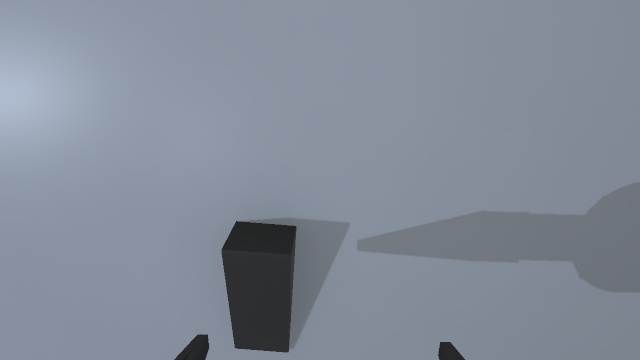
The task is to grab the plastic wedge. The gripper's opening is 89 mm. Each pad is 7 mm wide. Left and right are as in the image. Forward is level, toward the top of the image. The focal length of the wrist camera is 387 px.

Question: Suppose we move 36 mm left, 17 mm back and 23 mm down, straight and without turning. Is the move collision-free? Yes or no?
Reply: Yes

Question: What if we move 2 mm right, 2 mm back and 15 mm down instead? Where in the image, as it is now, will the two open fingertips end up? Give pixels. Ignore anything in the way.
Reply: (223, 318) and (432, 324)

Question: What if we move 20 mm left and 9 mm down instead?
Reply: (166, 324) and (383, 331)
